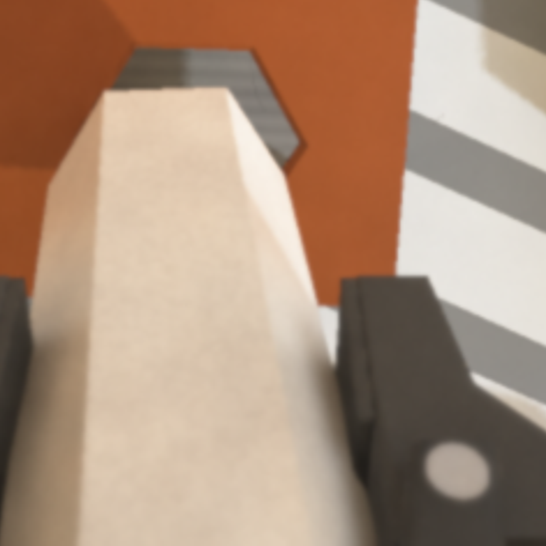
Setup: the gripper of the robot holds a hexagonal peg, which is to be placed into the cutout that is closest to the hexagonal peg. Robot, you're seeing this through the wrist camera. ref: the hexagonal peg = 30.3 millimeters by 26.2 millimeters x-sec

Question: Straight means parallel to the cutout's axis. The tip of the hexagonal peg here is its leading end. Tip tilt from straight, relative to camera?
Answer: 6° toward the camera.

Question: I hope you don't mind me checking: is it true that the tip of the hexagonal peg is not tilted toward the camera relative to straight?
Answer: No

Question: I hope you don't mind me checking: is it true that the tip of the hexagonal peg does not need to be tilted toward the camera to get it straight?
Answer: Yes

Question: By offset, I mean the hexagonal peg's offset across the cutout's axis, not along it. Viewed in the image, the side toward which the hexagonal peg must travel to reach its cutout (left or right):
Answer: Right

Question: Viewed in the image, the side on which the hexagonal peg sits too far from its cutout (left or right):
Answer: Left

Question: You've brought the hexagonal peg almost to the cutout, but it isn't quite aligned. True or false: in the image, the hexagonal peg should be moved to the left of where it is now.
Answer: False

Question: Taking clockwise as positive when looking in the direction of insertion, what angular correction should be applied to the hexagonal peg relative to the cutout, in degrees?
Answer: 2°

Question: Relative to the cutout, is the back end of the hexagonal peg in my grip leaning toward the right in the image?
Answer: Yes

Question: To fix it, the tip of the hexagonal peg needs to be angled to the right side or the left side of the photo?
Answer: It needs to be angled to the right side.

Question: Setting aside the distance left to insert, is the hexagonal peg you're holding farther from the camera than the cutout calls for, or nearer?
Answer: Farther

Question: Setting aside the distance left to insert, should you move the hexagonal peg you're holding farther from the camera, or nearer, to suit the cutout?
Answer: Nearer

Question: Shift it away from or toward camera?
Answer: Toward
